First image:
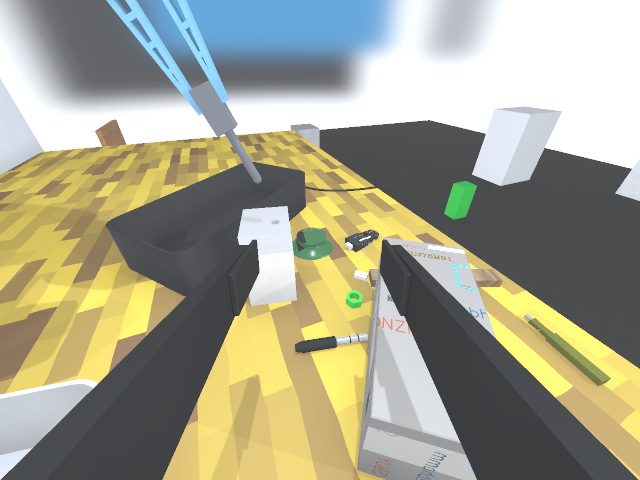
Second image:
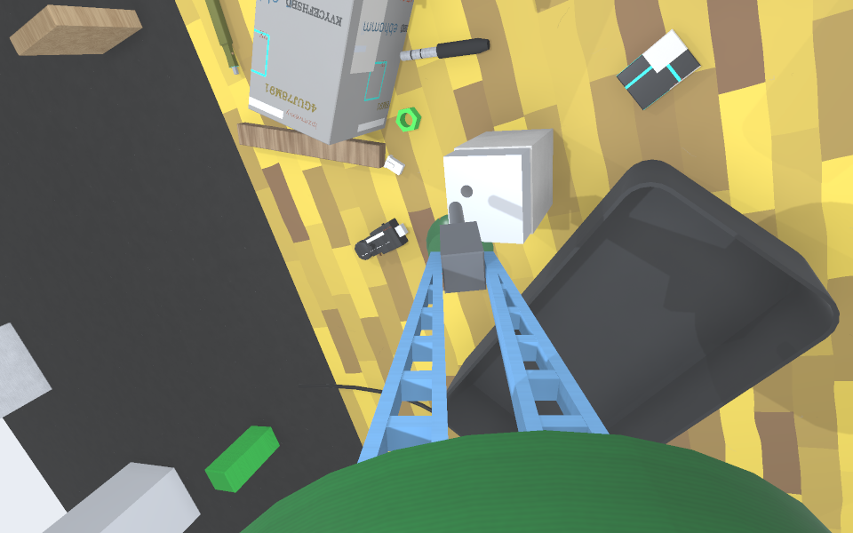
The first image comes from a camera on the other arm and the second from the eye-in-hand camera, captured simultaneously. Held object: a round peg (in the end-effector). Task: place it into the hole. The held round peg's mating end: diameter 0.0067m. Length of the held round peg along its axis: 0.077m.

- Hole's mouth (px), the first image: (275, 222)
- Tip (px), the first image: (259, 182)
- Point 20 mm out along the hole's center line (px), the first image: (273, 203)
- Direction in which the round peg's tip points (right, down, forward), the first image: [0.39, 0.75, 0.53]
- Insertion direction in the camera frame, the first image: [0.00, 0.84, 0.55]
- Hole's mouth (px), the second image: (466, 191)
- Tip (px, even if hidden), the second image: (455, 206)
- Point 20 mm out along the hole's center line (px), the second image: (454, 201)
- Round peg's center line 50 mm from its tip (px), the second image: (460, 244)
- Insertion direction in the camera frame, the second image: [0.41, -0.39, 0.83]
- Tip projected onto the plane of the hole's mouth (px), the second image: (481, 185)
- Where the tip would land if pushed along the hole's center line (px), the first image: (265, 225)
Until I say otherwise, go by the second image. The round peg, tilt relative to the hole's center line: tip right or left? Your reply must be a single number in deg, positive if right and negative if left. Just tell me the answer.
-23
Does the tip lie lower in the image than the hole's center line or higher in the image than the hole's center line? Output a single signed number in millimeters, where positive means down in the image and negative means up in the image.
-4.7
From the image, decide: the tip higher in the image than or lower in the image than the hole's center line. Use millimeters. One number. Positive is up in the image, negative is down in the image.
4.7
